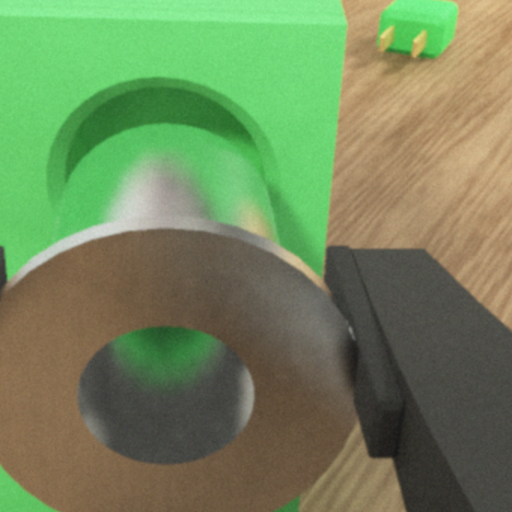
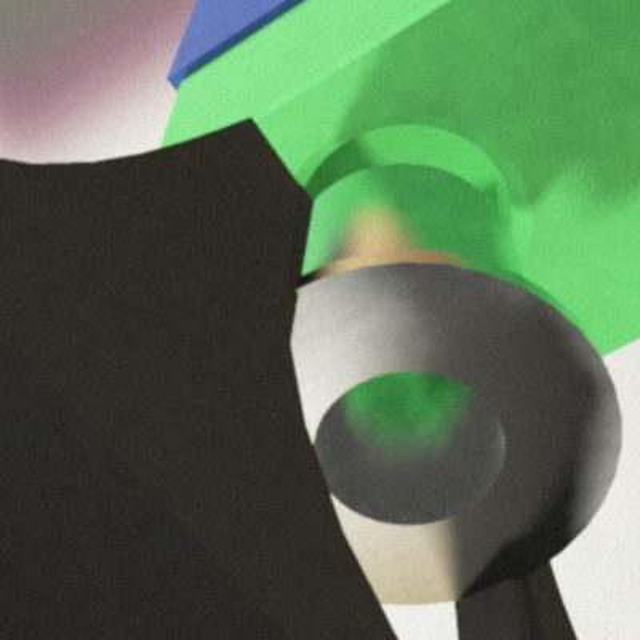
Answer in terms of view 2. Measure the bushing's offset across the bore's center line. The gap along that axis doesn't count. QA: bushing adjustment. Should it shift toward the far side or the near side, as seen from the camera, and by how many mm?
Far side, 1.0 mm

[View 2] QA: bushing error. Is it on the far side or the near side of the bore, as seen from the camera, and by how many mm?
Near side, 1.0 mm

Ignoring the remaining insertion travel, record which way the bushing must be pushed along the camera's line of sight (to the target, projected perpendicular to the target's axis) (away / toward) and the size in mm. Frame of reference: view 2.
Away, 1.0 mm

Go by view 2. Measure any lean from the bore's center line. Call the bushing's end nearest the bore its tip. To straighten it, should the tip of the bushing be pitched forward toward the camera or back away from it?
The tip should be pitched forward toward the camera.

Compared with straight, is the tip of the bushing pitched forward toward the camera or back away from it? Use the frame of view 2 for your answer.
The tip is pitched back away from the camera.

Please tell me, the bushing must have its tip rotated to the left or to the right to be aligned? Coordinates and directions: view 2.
To the left.

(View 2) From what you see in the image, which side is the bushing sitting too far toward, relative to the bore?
The left
